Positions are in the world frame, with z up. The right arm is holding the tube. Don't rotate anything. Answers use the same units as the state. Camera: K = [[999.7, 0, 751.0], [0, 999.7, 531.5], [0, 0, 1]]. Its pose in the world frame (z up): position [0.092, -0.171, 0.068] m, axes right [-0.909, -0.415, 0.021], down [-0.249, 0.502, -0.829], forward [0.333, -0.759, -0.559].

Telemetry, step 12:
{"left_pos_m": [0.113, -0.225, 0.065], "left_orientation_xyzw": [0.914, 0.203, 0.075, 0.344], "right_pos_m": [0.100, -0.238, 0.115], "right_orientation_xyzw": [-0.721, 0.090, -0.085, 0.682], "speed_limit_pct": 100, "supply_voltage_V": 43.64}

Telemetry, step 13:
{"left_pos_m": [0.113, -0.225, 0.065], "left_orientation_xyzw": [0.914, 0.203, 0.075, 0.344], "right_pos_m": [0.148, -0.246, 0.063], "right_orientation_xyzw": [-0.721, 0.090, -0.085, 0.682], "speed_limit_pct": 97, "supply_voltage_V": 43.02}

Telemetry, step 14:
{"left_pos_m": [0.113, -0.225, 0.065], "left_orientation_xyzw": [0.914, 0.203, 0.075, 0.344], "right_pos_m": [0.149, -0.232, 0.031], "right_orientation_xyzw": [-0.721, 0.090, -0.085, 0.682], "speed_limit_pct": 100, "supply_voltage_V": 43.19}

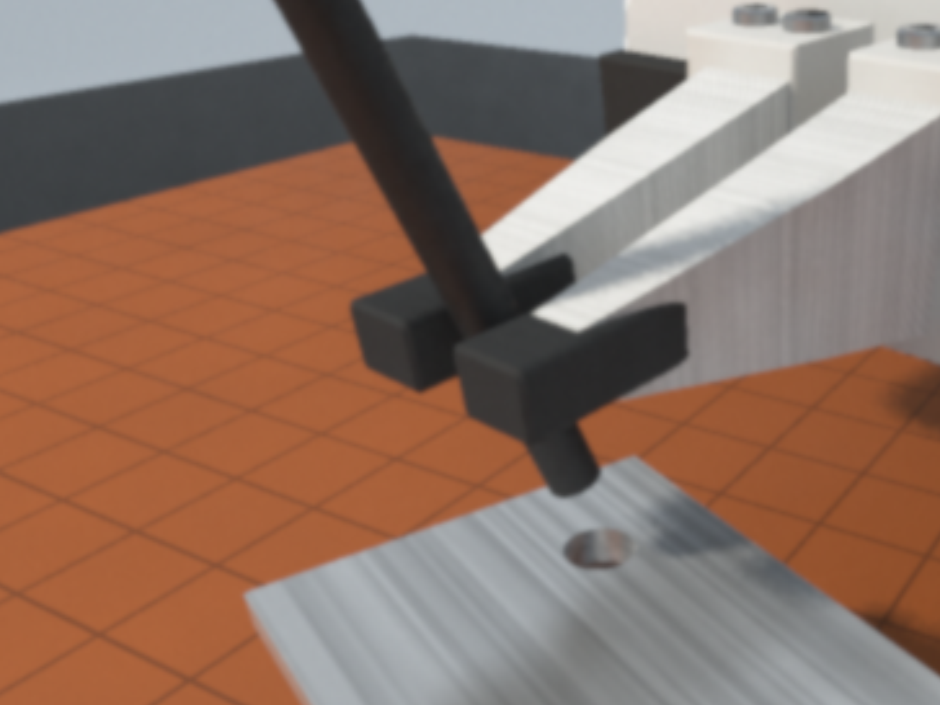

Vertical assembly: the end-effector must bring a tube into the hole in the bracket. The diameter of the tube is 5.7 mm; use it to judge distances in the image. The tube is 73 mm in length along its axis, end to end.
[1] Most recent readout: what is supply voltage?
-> 43.19 V
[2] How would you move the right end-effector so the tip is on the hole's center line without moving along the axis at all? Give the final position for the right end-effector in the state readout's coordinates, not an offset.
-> [0.148, -0.234, 0.031]
